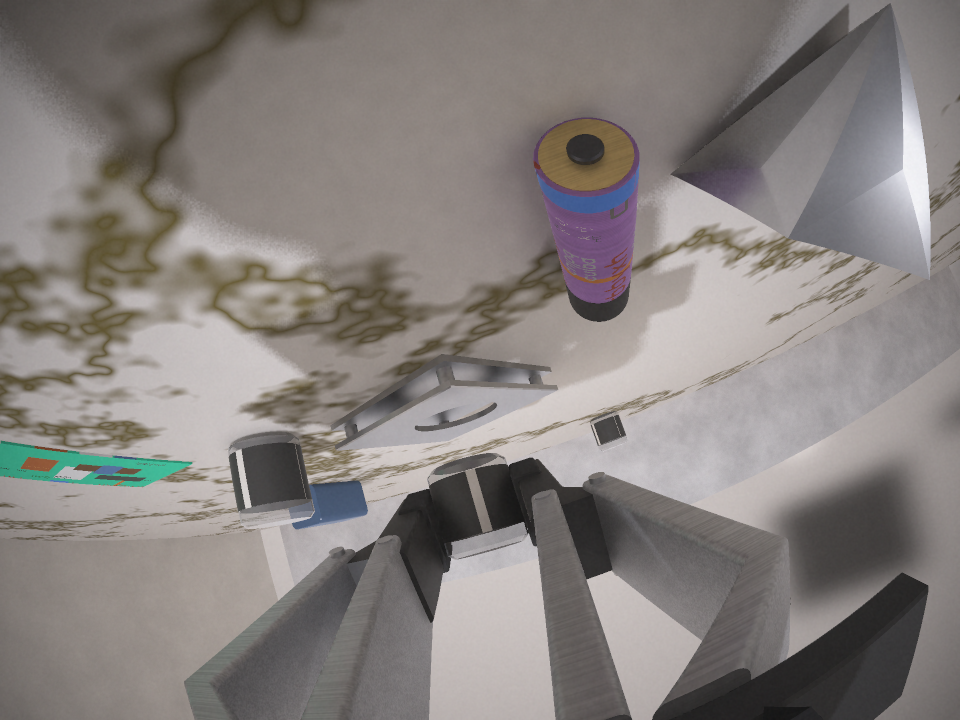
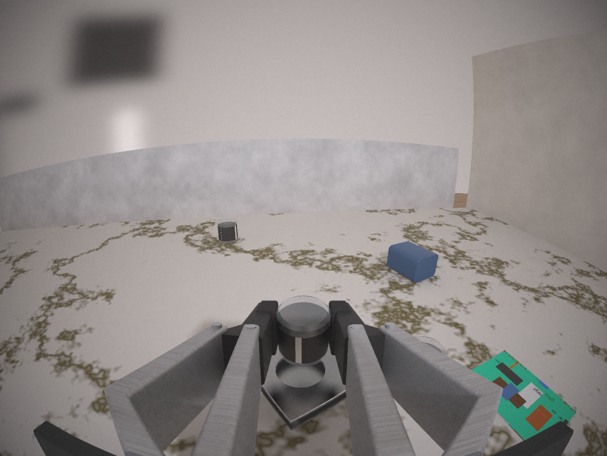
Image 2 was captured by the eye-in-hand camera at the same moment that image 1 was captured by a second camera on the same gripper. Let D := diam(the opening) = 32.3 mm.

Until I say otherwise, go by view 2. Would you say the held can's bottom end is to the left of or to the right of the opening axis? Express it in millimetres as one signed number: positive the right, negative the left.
2
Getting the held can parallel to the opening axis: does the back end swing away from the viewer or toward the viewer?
away
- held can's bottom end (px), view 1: (465, 464)
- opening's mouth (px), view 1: (456, 417)
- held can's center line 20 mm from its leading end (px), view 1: (480, 516)
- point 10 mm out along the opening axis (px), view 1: (463, 442)
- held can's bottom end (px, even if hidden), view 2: (303, 349)
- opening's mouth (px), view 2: (300, 368)
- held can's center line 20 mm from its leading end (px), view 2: (303, 326)
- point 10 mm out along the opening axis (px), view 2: (300, 358)
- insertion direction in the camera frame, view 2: [0.00, 0.95, 0.31]
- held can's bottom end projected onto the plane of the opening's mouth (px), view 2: (303, 368)
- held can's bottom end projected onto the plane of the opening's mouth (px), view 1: (451, 418)
